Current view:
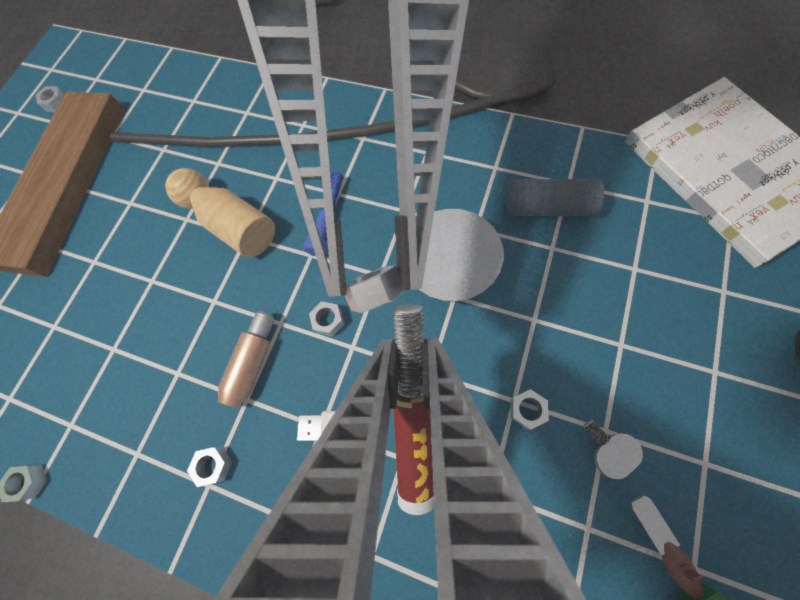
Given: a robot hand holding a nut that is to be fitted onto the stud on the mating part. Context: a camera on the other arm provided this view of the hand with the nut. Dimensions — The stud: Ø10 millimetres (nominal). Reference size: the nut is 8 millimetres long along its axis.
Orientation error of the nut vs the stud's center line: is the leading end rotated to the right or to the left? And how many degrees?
19.2° right

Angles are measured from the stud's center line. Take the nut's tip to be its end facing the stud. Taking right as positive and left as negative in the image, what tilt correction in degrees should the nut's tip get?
-19.2°
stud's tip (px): [408, 307]
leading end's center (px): [378, 301]
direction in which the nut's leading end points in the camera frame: [0.38, 0.90, 0.21]
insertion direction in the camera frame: [0.05, 0.97, 0.23]
